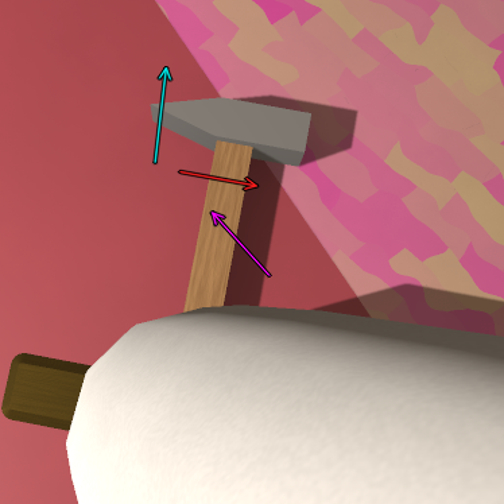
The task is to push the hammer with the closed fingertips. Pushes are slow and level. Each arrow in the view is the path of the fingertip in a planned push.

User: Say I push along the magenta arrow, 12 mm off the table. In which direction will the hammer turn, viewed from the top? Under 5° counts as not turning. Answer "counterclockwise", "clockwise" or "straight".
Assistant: clockwise
